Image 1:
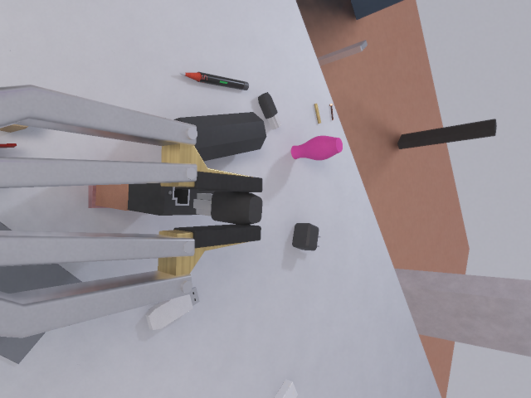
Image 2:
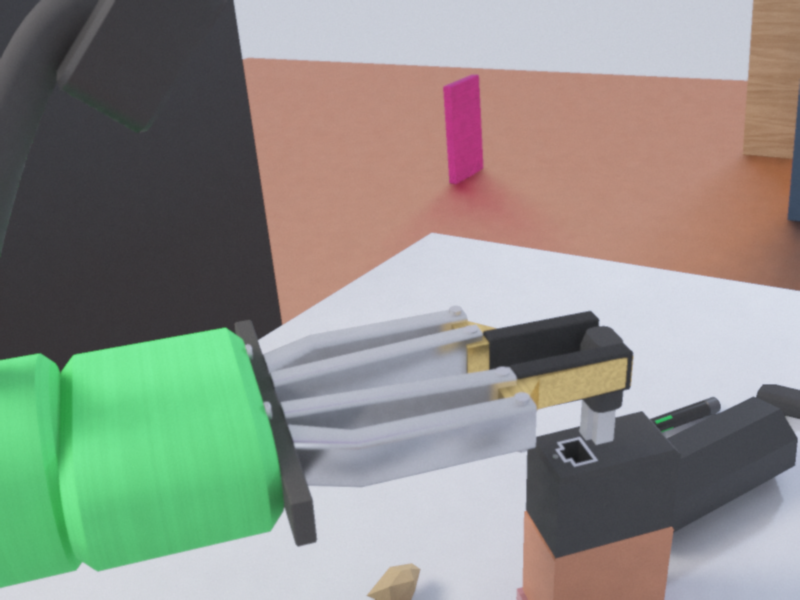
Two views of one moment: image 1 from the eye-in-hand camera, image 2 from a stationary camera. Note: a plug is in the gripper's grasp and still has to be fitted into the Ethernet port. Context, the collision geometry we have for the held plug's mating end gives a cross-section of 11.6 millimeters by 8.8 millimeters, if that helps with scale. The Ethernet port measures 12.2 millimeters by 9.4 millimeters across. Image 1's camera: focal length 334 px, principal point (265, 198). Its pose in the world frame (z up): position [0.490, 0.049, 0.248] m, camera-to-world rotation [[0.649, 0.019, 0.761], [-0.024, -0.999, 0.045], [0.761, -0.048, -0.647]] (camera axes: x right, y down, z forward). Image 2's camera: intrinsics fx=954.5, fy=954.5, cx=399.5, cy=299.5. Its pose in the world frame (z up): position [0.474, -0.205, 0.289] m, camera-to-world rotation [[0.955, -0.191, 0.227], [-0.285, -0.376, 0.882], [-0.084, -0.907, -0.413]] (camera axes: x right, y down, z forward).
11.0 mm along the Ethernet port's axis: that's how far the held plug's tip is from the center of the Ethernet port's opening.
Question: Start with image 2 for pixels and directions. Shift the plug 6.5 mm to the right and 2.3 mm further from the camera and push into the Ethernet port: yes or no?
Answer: No. That move goes the wrong way. Shift the plug 6.5 mm to the left and 2.3 mm further from the camera. Then slide it straight in.
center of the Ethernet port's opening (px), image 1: (182, 193)
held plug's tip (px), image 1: (201, 203)
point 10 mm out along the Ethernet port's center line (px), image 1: (193, 194)
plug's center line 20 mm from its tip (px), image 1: (225, 206)
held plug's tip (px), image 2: (596, 433)
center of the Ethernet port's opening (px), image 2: (577, 451)
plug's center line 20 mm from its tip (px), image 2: (600, 387)
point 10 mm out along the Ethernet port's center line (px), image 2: (578, 429)
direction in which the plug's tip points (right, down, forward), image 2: [0.04, 0.86, 0.51]
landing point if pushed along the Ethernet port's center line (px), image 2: (595, 457)
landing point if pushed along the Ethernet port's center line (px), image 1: (189, 202)
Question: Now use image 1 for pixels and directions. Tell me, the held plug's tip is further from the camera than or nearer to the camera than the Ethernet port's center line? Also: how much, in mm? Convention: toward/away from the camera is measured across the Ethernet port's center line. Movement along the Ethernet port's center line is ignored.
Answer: 4.9 mm further
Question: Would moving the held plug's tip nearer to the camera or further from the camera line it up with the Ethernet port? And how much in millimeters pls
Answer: 4.9 mm nearer
